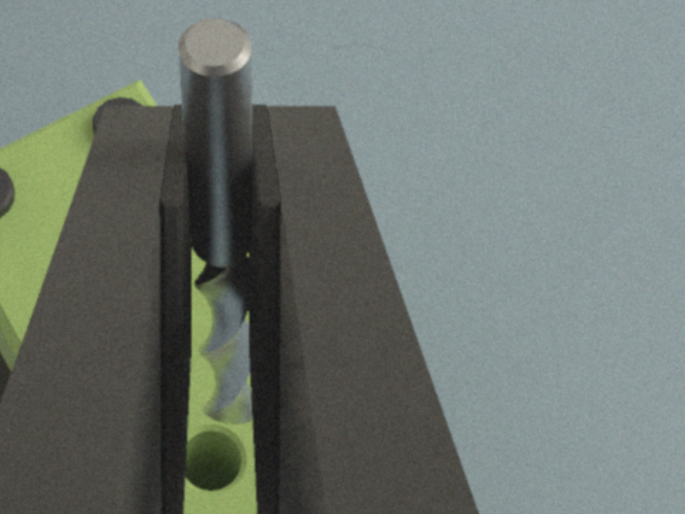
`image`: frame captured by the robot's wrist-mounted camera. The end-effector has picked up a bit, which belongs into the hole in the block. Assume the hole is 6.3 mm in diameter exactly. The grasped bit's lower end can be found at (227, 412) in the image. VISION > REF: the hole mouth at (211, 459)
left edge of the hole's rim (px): (180, 459)
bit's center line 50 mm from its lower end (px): (217, 129)
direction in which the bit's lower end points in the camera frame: [0.02, 0.63, 0.78]
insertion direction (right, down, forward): [0.00, 0.57, 0.82]
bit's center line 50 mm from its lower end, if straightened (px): (230, 174)
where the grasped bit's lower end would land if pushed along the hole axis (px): (227, 445)
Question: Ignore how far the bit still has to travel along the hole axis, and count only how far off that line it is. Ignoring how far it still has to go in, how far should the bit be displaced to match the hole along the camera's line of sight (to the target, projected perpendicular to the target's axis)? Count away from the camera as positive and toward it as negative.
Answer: -1.4 mm
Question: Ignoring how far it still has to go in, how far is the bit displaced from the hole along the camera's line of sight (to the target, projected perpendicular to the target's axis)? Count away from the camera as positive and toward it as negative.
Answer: +1.4 mm
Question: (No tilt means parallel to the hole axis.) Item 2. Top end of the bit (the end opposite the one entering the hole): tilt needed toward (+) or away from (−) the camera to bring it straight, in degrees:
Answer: 4°
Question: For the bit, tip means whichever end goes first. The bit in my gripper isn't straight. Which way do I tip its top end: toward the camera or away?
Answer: Toward the camera.
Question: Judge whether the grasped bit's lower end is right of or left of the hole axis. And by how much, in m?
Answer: right, 0.0017 m
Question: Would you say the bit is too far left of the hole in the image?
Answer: No
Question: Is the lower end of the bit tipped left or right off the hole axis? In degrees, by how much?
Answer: right, 1°
